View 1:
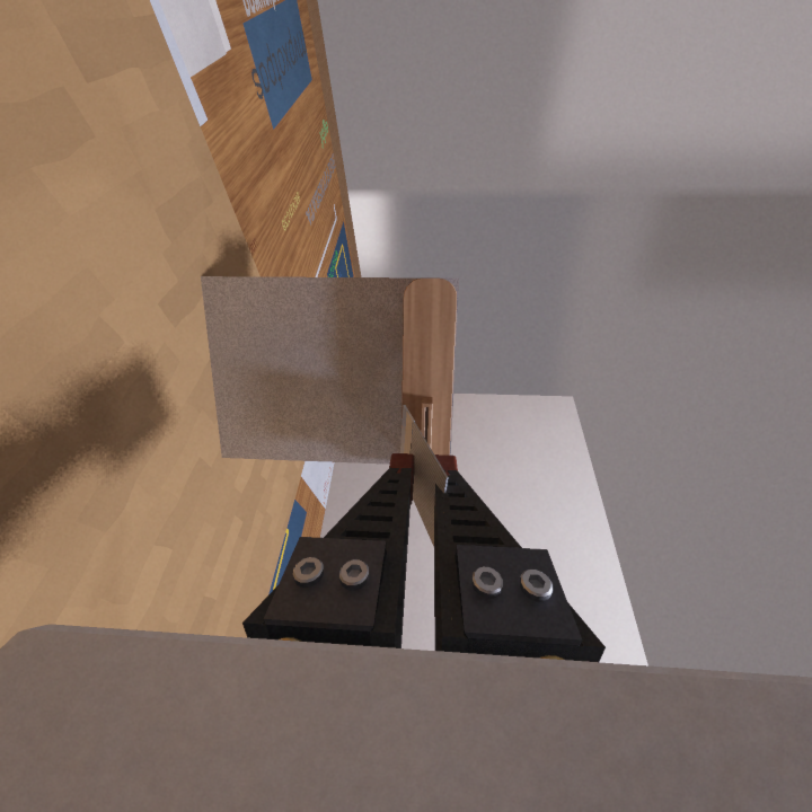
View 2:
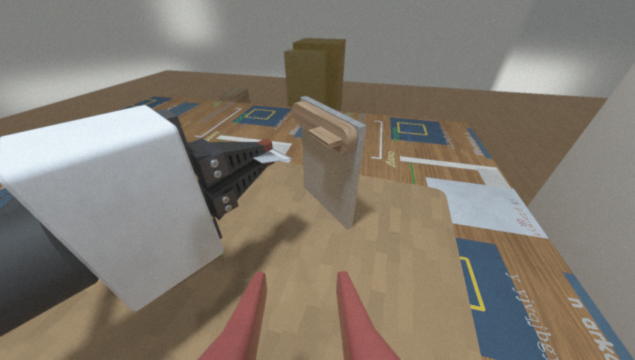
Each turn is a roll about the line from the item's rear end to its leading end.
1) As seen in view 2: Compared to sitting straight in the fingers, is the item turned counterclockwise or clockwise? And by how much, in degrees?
4° clockwise
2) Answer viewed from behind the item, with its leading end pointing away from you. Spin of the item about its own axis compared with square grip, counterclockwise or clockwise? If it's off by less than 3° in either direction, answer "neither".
Clockwise
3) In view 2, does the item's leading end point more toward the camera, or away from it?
Away
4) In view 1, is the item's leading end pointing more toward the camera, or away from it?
Away
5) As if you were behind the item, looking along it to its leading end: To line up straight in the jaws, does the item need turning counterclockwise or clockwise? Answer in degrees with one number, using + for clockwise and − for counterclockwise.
-4
